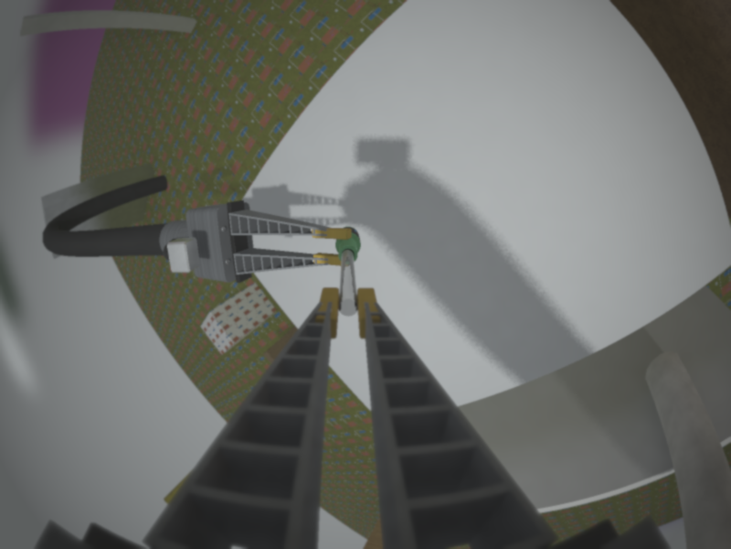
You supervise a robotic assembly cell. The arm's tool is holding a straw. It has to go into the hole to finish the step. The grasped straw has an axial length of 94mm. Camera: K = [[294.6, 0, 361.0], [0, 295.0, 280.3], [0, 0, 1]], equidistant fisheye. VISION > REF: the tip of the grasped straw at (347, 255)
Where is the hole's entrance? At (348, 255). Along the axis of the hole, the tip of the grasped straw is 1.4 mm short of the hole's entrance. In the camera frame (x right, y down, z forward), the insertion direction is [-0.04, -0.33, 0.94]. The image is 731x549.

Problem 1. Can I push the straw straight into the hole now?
Yes. It's lined up and straight, so slide it straight in.
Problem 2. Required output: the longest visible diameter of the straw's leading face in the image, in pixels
12
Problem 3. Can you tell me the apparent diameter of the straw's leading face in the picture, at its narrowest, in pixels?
11
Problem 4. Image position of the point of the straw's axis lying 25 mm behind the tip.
(347, 264)
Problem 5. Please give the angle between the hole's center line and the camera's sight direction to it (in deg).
14
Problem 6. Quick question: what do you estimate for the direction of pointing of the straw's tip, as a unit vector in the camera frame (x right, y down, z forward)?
[-0.05, -0.33, 0.94]
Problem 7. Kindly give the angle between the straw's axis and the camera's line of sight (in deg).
14
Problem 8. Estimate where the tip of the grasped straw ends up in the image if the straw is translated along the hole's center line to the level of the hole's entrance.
(347, 255)
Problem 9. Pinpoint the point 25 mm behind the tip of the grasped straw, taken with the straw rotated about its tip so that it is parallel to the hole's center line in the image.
(347, 264)
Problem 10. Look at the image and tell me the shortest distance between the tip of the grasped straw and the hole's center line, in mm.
0.5
